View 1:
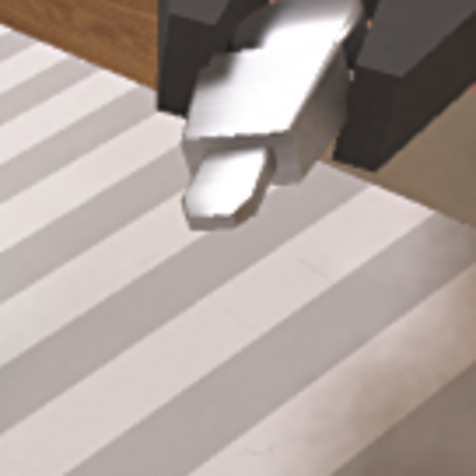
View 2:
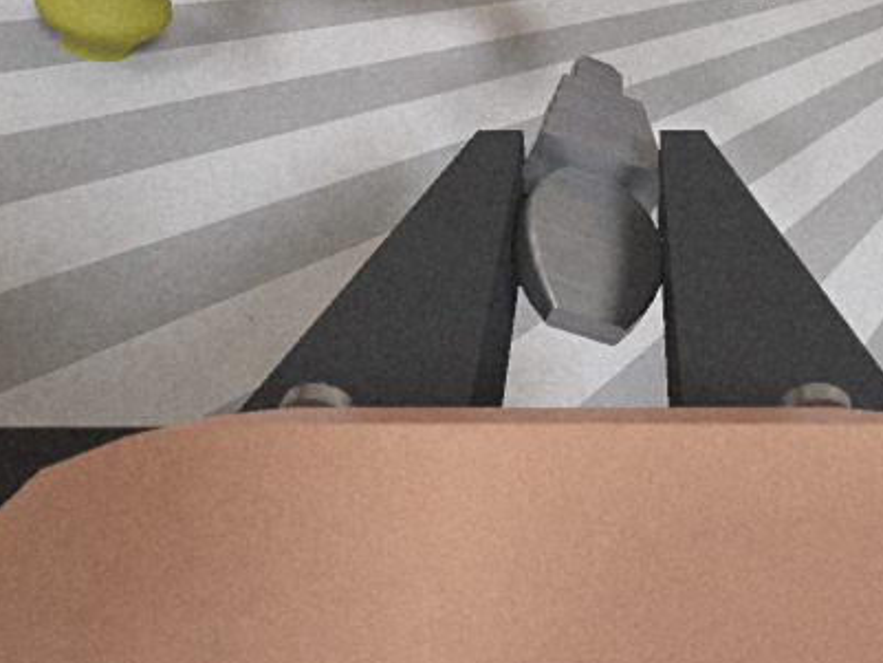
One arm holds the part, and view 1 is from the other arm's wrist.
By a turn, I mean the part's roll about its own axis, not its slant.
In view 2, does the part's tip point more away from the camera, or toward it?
Away
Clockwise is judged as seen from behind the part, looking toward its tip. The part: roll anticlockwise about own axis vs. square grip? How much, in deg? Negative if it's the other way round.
-25
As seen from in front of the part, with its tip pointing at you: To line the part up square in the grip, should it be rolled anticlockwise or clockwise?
Clockwise
